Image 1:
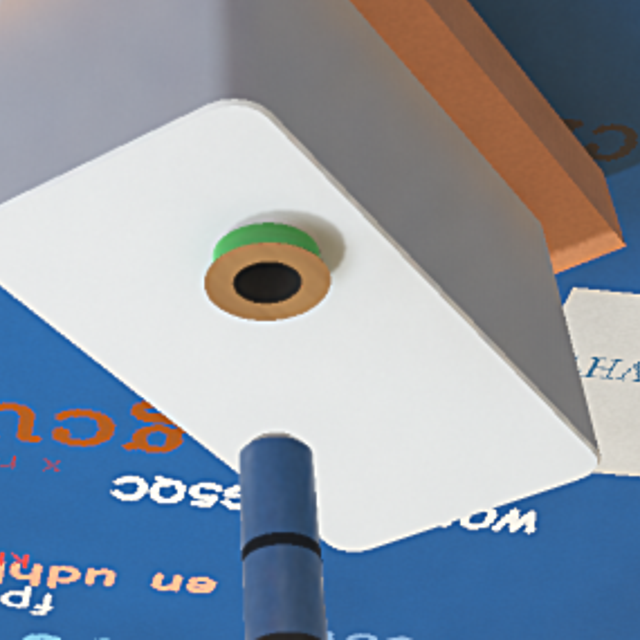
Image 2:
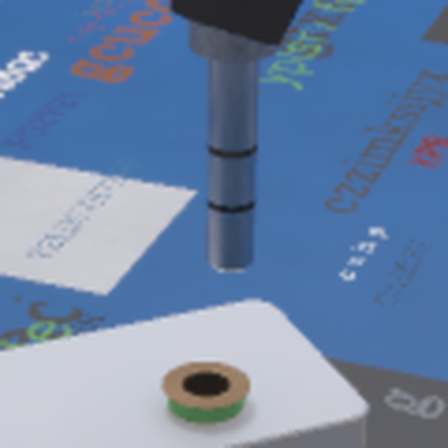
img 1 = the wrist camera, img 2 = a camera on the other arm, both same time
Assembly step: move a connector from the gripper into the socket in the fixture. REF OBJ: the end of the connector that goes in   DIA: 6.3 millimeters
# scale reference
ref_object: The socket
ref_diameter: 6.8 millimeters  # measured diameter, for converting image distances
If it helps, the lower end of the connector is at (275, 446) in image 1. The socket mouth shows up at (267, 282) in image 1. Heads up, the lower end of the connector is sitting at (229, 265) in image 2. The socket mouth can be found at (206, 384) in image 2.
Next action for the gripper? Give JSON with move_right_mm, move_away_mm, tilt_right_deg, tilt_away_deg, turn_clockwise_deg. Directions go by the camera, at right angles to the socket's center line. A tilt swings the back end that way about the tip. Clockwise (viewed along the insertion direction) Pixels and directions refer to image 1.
{"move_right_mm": 0.1, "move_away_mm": 2.9, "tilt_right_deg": 0, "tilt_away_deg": 0, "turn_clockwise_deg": 0}
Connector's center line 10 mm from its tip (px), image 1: (282, 564)
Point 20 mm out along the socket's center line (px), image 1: (278, 480)
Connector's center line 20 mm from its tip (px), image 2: (232, 122)
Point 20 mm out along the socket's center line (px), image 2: (207, 254)
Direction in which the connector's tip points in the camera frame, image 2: [-0.01, 0.80, 0.60]
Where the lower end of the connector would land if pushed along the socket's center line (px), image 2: (227, 385)
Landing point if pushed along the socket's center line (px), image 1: (265, 264)
